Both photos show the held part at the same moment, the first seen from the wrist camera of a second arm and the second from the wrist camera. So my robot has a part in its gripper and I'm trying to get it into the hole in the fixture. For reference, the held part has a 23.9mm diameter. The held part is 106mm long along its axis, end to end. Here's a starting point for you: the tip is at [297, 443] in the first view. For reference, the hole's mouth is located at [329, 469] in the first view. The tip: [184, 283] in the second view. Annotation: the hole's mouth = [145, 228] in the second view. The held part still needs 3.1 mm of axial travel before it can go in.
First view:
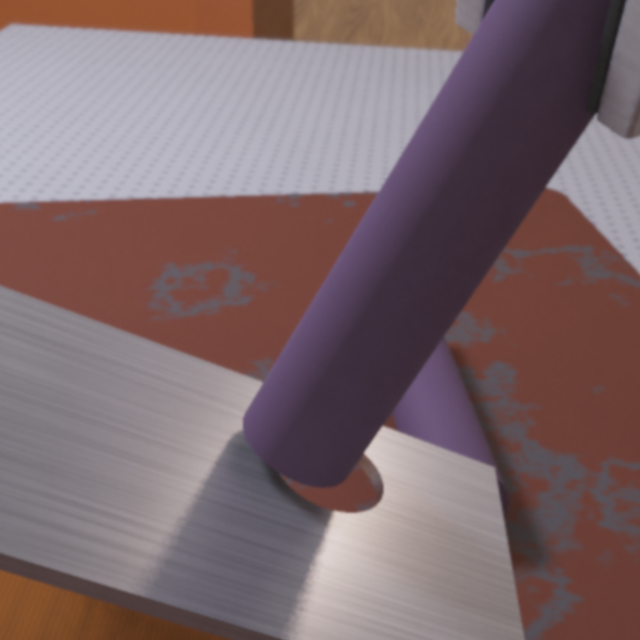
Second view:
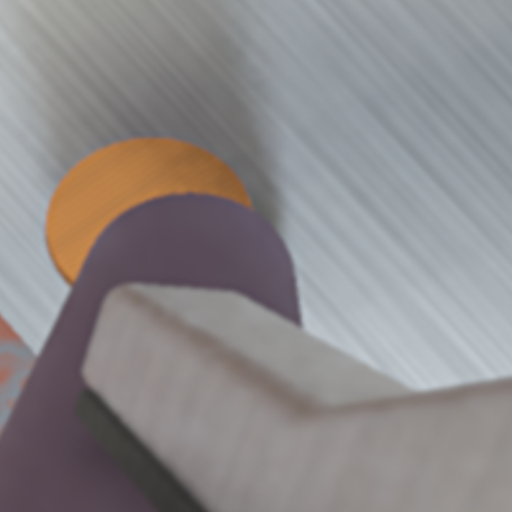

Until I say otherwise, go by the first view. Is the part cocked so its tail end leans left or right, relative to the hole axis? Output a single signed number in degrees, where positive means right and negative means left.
+5

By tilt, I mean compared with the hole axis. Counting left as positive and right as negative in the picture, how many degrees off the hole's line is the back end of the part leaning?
-5°

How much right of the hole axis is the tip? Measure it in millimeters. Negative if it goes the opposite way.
-8

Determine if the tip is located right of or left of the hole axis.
Left

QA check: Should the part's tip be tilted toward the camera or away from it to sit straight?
The tip should be tilted 2° away from the camera.

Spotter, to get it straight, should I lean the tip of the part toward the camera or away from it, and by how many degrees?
Away from the camera, 2°
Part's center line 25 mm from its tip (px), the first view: [359, 347]
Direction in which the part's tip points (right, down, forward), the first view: [-0.51, 0.77, 0.38]
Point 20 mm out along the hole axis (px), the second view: [146, 274]
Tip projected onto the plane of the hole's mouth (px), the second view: [184, 276]
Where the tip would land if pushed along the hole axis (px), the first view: [291, 454]
